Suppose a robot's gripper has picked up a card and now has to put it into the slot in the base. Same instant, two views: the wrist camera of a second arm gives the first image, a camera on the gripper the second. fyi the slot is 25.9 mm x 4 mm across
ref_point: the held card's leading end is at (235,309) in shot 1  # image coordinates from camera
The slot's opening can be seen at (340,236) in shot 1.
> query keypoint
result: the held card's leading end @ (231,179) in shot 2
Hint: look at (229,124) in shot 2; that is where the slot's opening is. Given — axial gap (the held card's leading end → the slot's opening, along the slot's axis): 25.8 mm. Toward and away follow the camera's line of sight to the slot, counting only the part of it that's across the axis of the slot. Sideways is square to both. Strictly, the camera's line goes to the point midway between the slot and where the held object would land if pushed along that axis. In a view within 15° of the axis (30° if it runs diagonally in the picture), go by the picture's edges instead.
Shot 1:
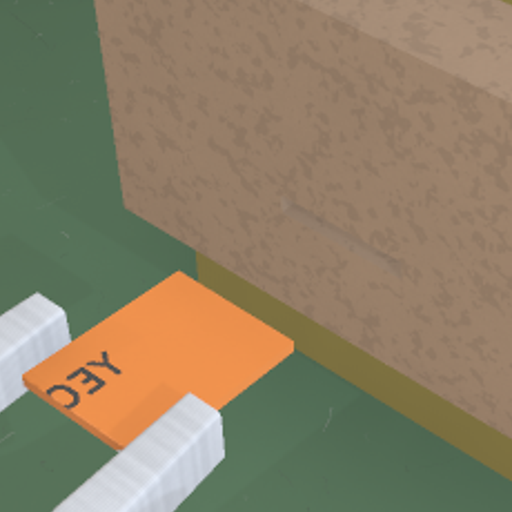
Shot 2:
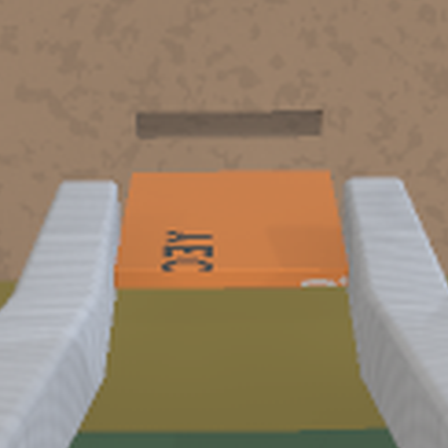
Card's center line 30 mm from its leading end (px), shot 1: (91,413)
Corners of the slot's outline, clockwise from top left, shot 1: (281,195), (401,262), (401,279), (282,212)
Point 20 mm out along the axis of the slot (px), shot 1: (260,303)
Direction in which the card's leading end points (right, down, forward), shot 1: [0.59, -0.46, 0.66]
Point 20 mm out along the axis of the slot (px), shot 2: (229,185)
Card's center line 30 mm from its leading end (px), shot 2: (231,272)
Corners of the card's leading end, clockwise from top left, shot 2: (132,171), (329,169), (329,185), (133,187)
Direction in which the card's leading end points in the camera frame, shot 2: [0.02, -0.12, 0.99]
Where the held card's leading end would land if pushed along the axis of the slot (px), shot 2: (230,101)
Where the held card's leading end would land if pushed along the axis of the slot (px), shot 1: (341,221)
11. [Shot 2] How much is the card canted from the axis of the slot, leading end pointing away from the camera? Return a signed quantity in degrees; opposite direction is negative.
+6
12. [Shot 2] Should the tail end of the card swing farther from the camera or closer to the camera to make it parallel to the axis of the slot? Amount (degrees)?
Farther, 6°
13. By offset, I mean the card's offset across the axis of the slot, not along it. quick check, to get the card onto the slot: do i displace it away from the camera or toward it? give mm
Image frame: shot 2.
away from the camera, 3.5 mm
